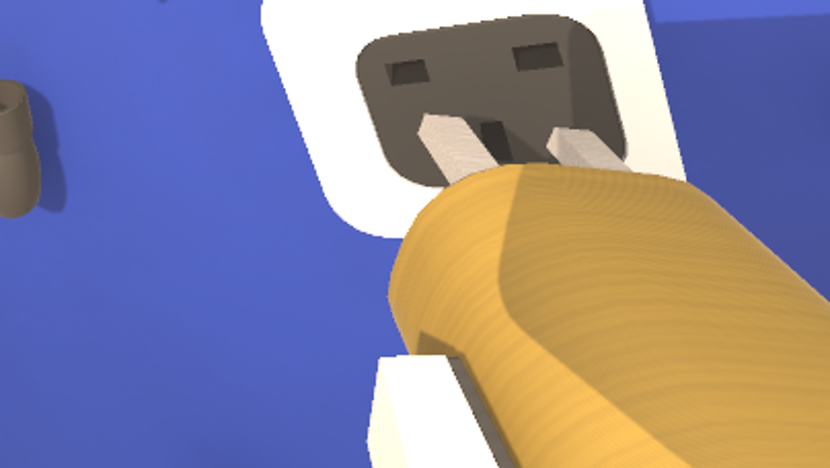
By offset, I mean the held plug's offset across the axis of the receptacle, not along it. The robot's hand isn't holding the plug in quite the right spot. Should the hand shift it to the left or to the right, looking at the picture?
It should shift it to the right.
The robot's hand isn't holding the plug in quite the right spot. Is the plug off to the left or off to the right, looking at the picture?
It's off to the left.
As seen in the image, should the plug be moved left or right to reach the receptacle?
Right
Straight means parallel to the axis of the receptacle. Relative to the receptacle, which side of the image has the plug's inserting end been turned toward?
Left
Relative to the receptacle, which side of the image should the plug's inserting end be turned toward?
Right
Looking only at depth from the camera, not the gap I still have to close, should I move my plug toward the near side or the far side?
Toward the near side.
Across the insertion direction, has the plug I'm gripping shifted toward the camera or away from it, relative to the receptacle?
It has shifted away from the camera.
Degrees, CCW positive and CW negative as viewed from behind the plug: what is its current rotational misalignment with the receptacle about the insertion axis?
-31°
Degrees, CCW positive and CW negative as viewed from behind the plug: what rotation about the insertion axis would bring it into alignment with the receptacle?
31°
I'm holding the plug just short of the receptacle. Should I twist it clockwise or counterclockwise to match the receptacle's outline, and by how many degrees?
Counterclockwise, 31 degrees.
